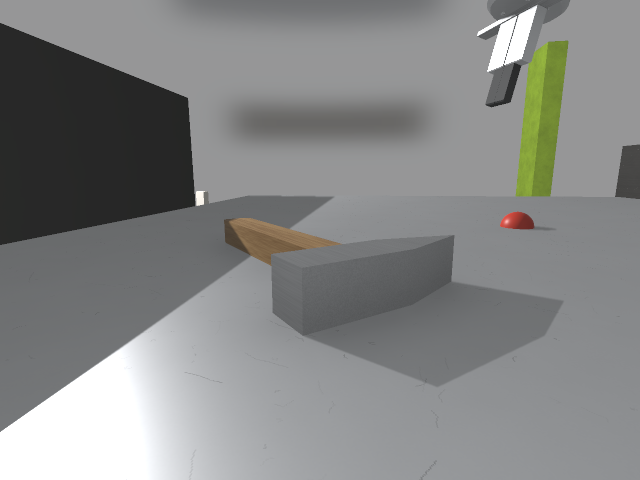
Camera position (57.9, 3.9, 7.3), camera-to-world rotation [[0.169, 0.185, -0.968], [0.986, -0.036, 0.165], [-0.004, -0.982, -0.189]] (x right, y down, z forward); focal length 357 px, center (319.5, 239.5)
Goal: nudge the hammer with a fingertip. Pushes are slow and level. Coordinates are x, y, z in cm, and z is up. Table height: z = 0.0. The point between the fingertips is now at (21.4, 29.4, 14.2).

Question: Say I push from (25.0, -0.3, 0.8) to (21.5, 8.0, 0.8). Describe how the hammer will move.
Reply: It slides, and turns clockwise by about 25° (seen from above).
